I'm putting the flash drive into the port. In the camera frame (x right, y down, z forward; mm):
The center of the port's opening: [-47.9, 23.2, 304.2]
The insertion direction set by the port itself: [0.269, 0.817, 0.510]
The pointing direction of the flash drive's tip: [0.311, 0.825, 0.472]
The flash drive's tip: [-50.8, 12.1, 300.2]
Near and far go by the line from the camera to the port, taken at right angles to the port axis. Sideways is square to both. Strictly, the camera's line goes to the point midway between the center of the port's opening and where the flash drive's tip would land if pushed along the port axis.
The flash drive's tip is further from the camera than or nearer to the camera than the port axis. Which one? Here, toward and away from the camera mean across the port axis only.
further
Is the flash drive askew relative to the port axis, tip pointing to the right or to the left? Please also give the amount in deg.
2° right
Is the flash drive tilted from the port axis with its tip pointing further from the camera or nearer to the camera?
nearer
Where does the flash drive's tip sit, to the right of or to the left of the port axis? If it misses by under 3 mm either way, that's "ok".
ok
